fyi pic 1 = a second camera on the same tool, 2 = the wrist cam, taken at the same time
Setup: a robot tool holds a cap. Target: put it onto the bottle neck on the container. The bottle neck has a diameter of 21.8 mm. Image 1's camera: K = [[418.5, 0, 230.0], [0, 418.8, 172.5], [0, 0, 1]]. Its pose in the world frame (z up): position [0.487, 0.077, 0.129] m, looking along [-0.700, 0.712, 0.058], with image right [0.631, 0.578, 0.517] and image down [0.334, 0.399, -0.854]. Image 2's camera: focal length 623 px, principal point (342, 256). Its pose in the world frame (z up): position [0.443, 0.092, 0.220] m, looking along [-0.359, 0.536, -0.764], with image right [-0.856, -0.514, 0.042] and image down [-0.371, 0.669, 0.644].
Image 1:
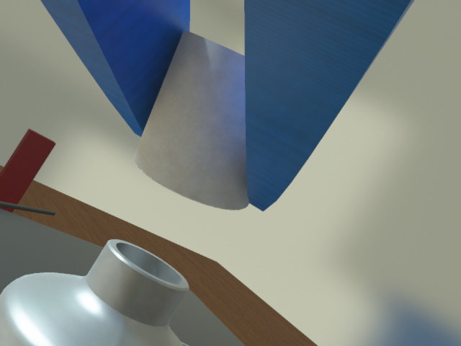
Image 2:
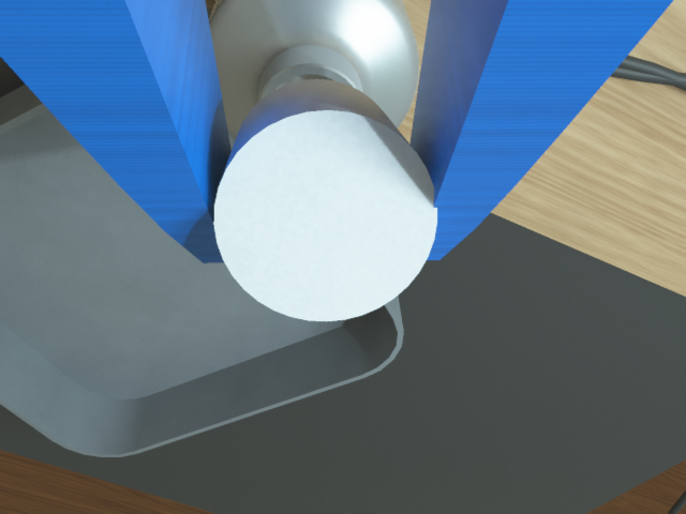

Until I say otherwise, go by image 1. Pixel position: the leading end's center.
(192, 179)

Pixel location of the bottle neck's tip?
(150, 262)

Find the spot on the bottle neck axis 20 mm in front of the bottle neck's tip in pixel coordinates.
(194, 189)

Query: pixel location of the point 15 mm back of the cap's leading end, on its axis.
(218, 120)

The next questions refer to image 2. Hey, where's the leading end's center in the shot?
(317, 164)

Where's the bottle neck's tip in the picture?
(310, 116)

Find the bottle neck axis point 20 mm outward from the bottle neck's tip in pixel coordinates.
(311, 170)

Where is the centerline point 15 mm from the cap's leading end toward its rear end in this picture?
(321, 190)

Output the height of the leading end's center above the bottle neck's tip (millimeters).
22

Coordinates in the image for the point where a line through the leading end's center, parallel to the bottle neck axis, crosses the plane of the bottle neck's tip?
(316, 106)

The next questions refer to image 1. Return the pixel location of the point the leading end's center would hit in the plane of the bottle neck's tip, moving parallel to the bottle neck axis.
(142, 260)

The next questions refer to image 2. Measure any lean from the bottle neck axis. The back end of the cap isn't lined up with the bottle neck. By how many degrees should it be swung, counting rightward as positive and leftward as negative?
-2°

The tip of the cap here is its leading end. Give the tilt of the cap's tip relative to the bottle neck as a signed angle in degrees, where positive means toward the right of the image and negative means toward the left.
-2°

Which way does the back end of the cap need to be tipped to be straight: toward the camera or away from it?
The back end needs to be tipped away from the camera.

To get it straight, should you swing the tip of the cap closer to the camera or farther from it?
closer

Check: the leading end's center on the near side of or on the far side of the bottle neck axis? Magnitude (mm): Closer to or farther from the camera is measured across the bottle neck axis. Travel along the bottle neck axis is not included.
2 mm to the near side

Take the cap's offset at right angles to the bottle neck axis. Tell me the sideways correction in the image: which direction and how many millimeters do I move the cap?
Left, 1 mm

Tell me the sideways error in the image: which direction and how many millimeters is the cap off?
Right, 1 mm

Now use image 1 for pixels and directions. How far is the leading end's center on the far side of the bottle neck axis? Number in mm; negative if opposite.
-2

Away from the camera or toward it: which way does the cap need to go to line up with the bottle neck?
away
